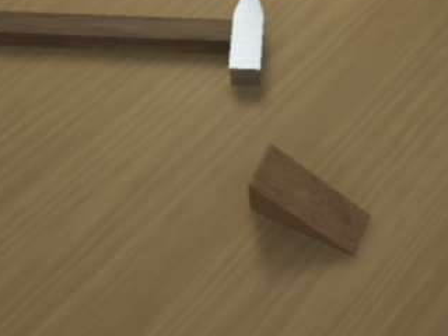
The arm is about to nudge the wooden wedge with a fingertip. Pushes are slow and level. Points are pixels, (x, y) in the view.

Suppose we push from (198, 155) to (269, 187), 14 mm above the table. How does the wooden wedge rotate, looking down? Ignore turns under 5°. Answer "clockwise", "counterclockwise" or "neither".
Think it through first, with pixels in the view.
In the view, it goes mostly right.
The center of mass is at (296, 199).
The push's line passes through the center of mass.
Pushing right, through the center of mass, slides it with almost no turn.
Answer: neither
